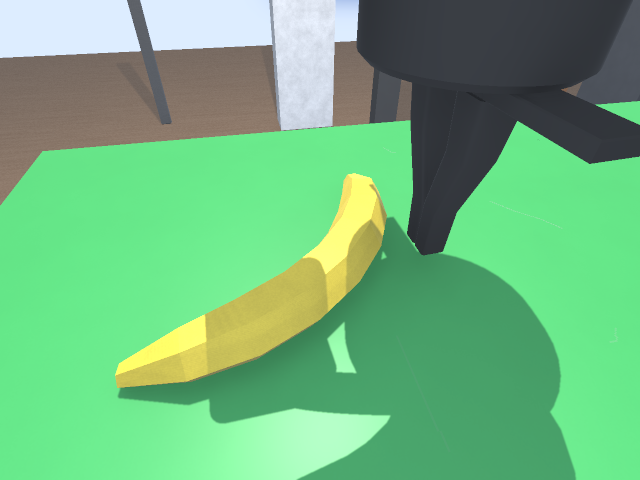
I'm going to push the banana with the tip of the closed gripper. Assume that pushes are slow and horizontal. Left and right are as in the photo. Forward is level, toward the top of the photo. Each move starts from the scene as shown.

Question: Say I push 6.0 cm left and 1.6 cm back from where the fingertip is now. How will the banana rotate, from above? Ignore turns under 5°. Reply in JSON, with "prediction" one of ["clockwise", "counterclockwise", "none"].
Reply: {"prediction": "counterclockwise"}

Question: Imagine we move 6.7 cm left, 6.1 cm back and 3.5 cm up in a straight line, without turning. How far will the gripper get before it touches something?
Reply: All the way

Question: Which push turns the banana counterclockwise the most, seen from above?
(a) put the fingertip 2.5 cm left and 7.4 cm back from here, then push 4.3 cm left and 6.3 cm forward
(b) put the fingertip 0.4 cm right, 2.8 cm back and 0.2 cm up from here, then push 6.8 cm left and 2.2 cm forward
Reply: (b)
